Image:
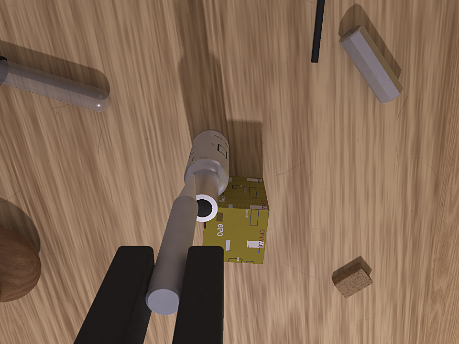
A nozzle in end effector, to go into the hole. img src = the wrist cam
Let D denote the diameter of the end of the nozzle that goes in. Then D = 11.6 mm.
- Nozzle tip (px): (192,175)
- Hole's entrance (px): (202,208)
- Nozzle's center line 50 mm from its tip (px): (183,215)
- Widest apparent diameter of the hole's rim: 20 px
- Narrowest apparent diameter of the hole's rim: 18 px
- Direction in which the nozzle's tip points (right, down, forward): [0.00, -0.38, 0.93]
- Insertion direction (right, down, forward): [0.00, -0.38, 0.93]
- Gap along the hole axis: 0.2 mm
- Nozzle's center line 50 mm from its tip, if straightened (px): (183,215)
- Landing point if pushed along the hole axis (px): (192,175)
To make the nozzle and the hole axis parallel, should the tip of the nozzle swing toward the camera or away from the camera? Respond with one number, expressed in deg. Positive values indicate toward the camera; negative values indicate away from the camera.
0.0
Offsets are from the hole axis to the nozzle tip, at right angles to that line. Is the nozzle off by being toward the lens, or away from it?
Toward the lens, 21.5 mm.
